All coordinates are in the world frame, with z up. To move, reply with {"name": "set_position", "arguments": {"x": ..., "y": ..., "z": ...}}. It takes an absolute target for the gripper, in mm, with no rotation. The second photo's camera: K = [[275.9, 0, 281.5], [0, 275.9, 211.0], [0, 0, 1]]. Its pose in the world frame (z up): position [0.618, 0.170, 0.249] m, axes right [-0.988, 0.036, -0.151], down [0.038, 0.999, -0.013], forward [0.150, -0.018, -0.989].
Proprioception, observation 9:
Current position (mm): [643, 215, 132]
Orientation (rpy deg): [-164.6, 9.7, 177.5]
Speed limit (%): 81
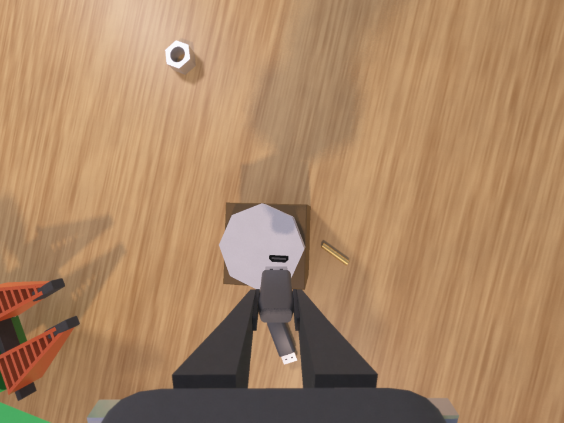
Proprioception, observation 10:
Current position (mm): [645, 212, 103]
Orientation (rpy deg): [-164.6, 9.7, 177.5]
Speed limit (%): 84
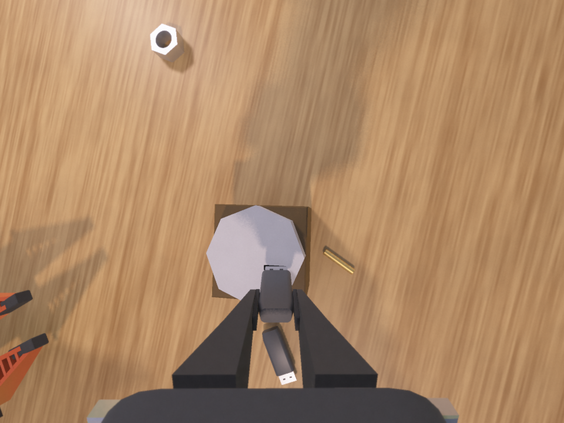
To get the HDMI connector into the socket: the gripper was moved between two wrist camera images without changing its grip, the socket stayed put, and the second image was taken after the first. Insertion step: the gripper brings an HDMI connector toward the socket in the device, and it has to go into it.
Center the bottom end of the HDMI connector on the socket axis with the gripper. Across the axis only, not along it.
{"name": "set_position", "arguments": {"x": 647, "y": 213, "z": 103}}
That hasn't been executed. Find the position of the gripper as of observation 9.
[643, 215, 132]
